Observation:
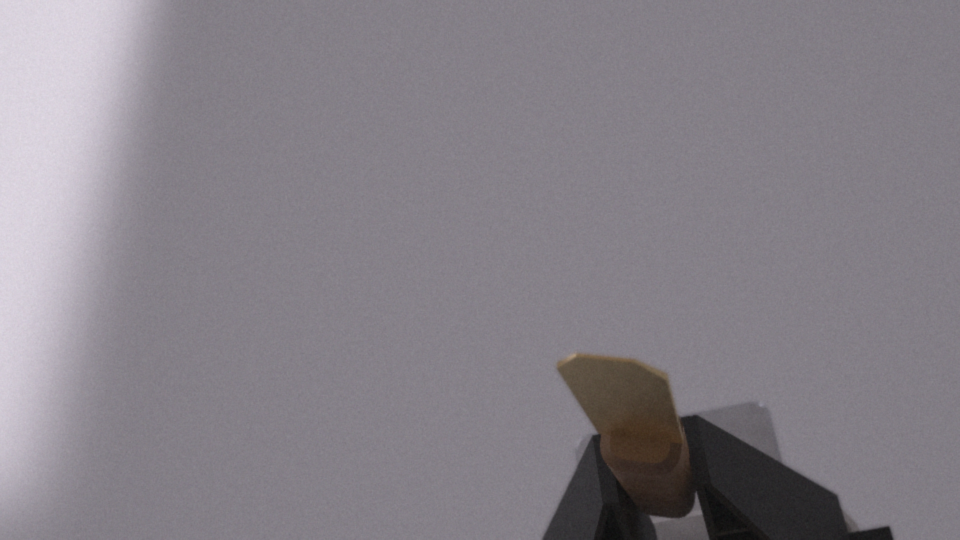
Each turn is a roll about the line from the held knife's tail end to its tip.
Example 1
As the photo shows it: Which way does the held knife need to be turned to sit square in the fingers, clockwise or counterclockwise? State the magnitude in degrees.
counterclockwise, 18°
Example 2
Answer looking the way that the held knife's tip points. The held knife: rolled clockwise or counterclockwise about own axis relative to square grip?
counterclockwise
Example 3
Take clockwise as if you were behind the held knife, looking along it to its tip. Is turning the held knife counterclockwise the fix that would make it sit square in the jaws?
no
